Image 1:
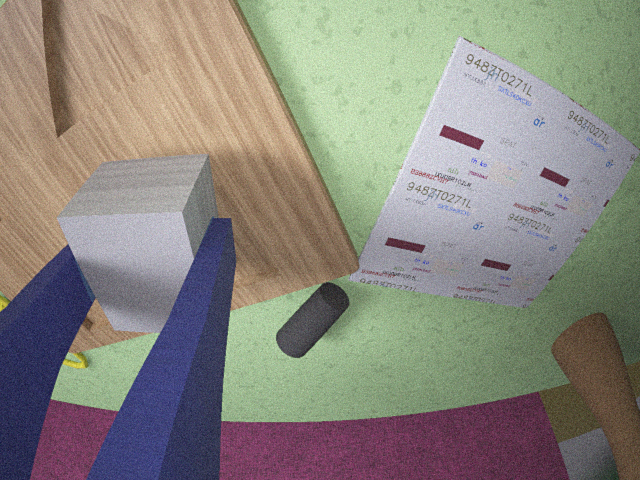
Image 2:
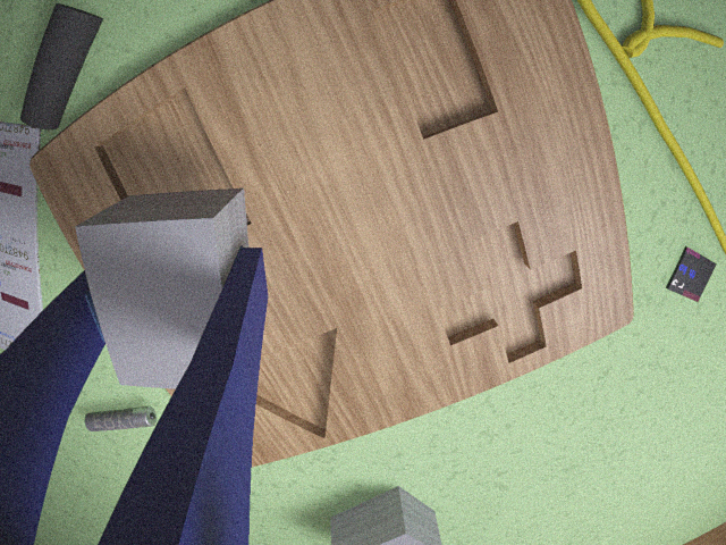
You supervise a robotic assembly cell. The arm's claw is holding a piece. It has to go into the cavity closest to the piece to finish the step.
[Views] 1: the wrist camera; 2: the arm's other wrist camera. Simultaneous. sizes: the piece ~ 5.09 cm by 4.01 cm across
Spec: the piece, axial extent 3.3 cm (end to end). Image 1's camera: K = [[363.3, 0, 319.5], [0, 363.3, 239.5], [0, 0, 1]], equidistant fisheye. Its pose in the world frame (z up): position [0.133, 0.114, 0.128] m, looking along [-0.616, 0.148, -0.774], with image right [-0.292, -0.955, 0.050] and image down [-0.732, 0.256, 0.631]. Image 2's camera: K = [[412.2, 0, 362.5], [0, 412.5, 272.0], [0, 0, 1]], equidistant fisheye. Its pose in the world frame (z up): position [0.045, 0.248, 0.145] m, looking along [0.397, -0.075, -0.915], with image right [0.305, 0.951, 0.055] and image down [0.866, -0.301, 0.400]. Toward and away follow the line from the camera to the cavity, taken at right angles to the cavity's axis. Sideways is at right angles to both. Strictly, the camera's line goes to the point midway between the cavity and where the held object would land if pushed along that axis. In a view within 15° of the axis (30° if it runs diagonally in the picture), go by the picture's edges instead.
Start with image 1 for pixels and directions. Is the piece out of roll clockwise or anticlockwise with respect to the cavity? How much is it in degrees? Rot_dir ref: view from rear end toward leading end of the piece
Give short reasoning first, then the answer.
Across its leading end, its midline runs from (121, 220) to (219, 217)
Matched to the cavity, that would run from (130, 236) to (211, 199)
So it's rolled about 23° clockwise
So: Clockwise, 23°
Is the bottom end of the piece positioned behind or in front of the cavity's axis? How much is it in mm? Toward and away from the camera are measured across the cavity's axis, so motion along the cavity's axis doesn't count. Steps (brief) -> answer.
Image 1: leading end at (167, 218), cavity at (212, 249)
Image 2: leading end at (193, 265), cavity at (168, 183)
Let g be the gap along the axis, d the offset away from image 1's camera, and s the offset to the right in image 1
s ≈ -21.5 mm
In image 1 it looks -6.4 mm out along the axis: 0.67 g + 0.74 d + 0.07 s = -6.4
In image 2 it looks 5.2 mm out along the axis: 0.43 g - 0.68 d + 0.6 s = 5.2
Solving: g = 13.0 mm, d = -18.4 mm
So: In front, 18.4 mm
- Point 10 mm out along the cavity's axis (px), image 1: (208, 264)
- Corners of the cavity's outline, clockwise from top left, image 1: (141, 221), (222, 183), (281, 274), (206, 298)
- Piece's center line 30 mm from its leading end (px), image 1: (142, 275)
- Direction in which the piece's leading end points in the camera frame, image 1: [-0.05, -0.63, 0.77]
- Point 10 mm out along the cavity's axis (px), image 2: (157, 189)
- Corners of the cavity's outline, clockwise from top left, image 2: (94, 147), (185, 87), (251, 223), (159, 269)
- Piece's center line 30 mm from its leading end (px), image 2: (160, 308)
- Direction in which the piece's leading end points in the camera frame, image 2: [-0.05, -0.40, 0.91]
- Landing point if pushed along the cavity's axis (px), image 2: (204, 252)
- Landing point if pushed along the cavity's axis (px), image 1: (176, 199)
